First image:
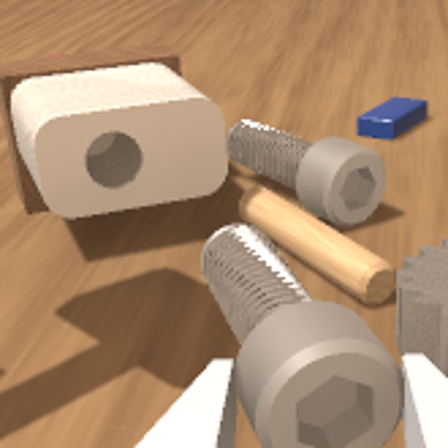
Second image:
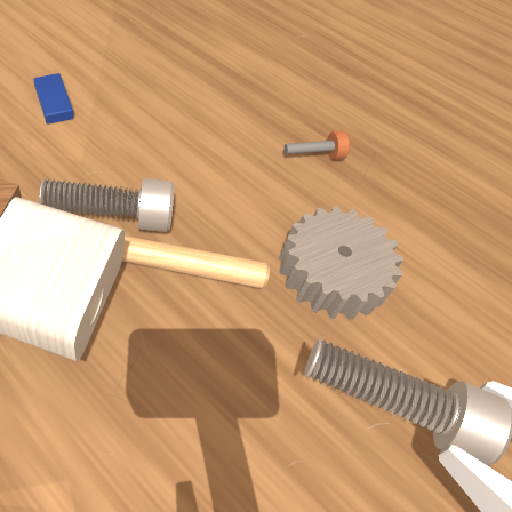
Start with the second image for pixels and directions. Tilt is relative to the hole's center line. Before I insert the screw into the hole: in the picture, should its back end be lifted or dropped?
Lifted

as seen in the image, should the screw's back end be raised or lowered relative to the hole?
it should be raised.

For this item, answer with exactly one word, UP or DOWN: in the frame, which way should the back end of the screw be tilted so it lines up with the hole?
UP

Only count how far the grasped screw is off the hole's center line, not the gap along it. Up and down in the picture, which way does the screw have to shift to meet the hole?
Down

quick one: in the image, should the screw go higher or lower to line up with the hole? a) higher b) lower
b

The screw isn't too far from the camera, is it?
Yes, it is.

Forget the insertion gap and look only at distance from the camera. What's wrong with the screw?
Too far from the camera.

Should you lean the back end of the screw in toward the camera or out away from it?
away

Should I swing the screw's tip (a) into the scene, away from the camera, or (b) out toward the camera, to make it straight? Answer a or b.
b
